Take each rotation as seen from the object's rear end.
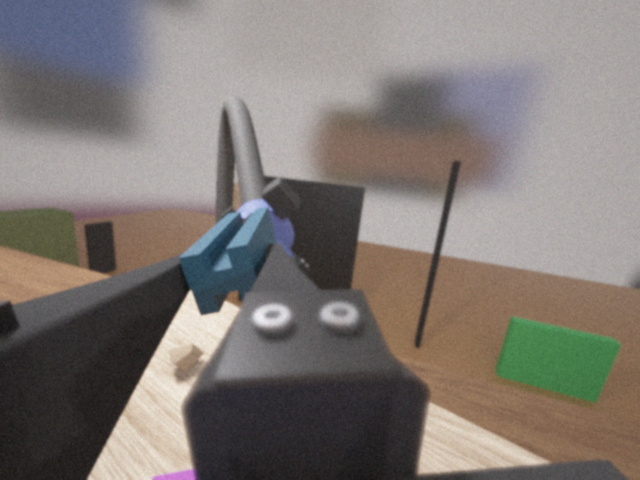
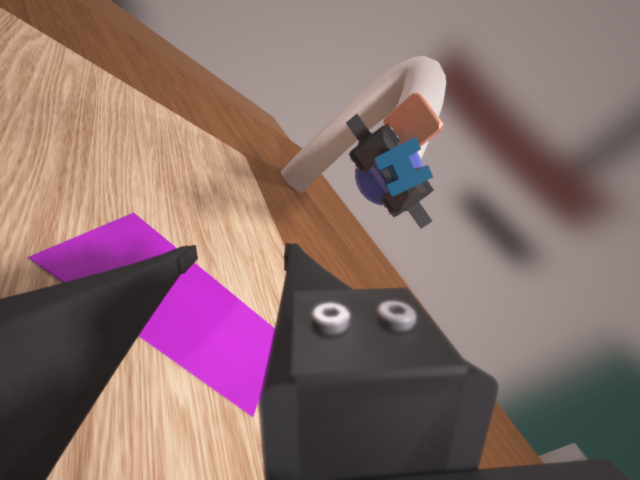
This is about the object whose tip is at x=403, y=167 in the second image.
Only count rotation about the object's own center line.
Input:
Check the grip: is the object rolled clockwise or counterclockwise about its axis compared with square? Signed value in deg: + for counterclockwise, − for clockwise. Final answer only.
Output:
10

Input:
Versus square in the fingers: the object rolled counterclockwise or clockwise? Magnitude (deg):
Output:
10 deg counterclockwise
